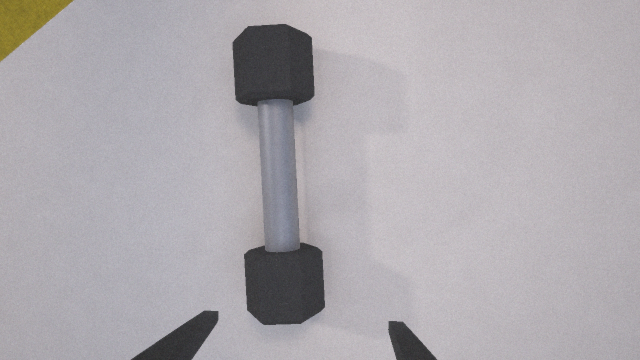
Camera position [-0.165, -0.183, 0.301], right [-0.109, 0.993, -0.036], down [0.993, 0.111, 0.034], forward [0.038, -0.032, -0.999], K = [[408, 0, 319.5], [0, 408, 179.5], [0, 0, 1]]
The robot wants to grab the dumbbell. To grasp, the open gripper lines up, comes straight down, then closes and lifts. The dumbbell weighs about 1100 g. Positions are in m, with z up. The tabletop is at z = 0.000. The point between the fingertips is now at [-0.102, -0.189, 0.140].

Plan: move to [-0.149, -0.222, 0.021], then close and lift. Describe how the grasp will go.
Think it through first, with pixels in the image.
Open fingertips: [227, 179] and [325, 184]
Their height above the table: 0.021 m
Way in: clear.
The fingers overlap it by 0.015 m from their tips.
Width at the pads: 0.024 m
Once gripped, the pads press on it about 5° from head-on.
Weight: about 1100 g
Center of mass: [279, 175], 0.004 m horizontally from the middle of where it's gripped
The pads can hold that.
Answer: It's held firmly, and lifts cleanly.

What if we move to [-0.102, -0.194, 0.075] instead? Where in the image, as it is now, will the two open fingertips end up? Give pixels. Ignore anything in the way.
[242, 272] and [363, 278]
